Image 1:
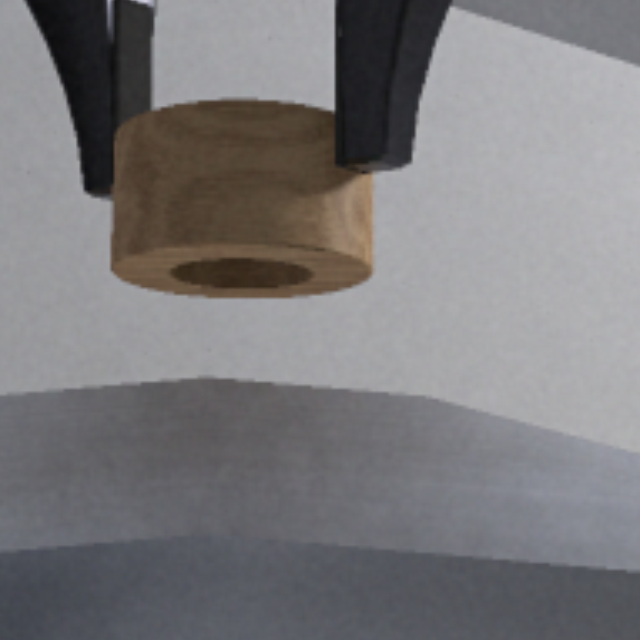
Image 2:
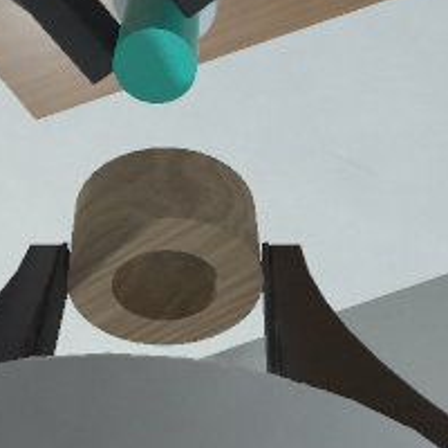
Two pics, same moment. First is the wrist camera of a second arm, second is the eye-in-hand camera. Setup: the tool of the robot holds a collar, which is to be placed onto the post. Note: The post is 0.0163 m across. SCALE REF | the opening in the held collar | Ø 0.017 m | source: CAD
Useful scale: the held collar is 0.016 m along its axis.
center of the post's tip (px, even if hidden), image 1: (207, 559)
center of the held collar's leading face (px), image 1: (241, 274)
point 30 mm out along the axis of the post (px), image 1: (207, 278)
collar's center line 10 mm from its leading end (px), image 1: (242, 192)
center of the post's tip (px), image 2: (154, 67)
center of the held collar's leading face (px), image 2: (165, 215)
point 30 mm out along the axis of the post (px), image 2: (142, 155)
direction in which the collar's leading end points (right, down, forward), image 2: [-0.06, -0.70, 0.71]
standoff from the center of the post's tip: 31.4 mm
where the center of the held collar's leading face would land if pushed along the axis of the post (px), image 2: (174, 117)
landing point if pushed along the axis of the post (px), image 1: (241, 545)

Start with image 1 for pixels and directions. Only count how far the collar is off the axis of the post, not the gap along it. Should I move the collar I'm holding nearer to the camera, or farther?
I should move it nearer.

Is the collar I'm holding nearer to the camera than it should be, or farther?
It's farther than it should be.

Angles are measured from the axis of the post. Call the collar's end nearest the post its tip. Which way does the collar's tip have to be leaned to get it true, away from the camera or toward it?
Away

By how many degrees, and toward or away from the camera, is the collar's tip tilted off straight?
7 degrees, toward the camera.
